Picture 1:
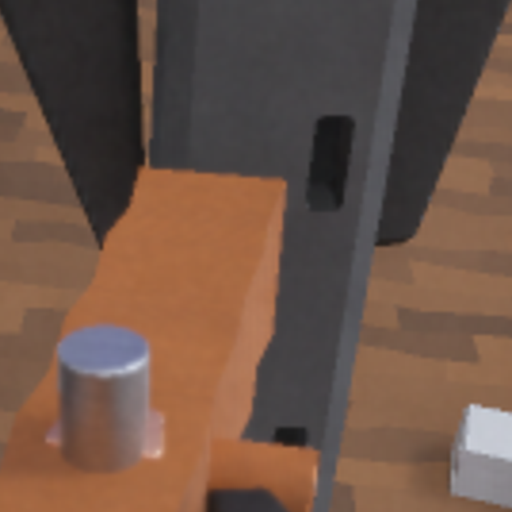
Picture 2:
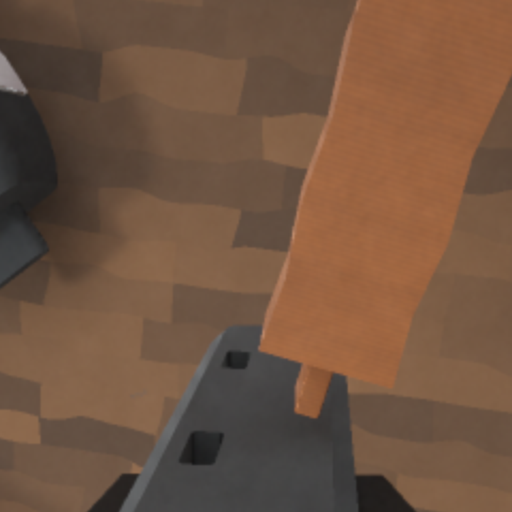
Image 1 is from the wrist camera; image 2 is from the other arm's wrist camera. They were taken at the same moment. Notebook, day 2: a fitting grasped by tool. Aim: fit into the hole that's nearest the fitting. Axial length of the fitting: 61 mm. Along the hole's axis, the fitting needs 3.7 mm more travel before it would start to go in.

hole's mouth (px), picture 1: (329, 164)
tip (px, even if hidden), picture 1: (219, 224)
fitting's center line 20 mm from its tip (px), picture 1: (176, 339)
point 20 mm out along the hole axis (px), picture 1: (365, 279)
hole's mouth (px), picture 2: (202, 447)
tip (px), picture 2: (305, 402)
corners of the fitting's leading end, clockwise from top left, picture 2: (294, 387), (316, 393), (317, 419), (294, 413)
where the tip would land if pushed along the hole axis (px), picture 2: (303, 438)
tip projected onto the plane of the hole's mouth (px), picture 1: (215, 204)
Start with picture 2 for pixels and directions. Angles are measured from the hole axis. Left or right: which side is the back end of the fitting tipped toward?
Right
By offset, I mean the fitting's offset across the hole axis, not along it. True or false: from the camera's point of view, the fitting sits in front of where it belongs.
False
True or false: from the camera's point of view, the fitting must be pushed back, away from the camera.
False
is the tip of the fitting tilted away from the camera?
yes
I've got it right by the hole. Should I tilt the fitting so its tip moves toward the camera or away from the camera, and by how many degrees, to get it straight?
Tip toward the camera, 2°
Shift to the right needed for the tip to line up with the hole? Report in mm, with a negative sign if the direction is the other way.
-9.9
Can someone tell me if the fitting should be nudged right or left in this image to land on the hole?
It should be nudged left.
